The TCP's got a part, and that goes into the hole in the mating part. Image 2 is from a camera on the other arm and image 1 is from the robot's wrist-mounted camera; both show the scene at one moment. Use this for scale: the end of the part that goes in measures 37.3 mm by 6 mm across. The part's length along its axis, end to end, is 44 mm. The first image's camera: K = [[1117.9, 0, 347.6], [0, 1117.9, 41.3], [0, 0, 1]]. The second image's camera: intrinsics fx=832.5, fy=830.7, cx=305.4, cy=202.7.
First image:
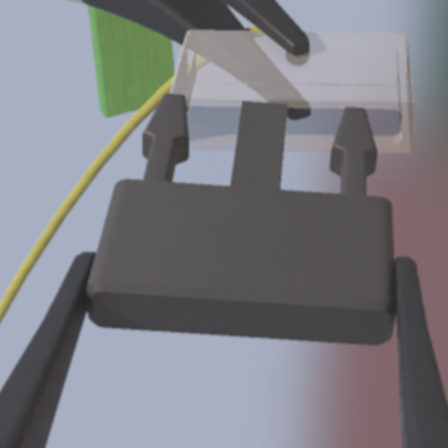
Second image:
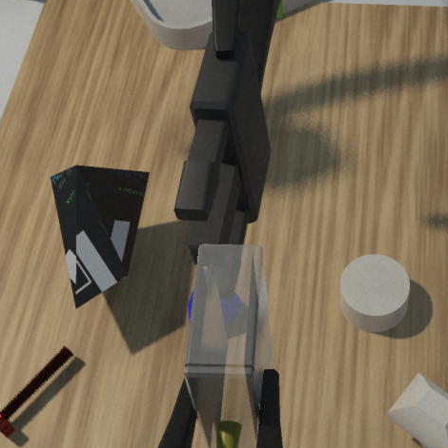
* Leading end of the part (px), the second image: [205, 258]
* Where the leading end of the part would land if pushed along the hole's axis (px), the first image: [267, 91]
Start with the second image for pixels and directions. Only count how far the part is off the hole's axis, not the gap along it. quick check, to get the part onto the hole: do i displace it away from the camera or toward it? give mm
away from the camera, 2.9 mm
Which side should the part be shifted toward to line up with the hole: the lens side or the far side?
the far side
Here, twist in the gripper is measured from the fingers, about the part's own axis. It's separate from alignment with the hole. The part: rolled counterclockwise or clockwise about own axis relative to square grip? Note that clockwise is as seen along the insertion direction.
Clockwise
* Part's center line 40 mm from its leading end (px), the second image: [240, 108]
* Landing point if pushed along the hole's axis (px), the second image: [201, 291]
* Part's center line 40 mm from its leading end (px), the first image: [243, 295]
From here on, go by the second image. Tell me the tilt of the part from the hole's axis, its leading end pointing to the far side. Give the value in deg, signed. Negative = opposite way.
1
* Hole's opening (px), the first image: [290, 126]
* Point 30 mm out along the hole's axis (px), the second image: [249, 180]
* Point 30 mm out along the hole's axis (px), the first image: [280, 233]
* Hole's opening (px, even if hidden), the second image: [239, 301]
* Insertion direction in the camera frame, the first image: [0.01, -0.48, 0.88]
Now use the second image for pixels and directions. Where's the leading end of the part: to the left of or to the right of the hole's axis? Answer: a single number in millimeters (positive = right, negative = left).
-7.5
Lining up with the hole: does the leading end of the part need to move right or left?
Right
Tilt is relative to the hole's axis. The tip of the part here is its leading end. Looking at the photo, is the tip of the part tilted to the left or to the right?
To the left.
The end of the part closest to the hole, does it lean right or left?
It leans left.
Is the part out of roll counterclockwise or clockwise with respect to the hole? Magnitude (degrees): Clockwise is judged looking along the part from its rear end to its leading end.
Clockwise, 4°
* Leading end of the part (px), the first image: [264, 114]
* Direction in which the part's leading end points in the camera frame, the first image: [0.01, -0.56, 0.83]
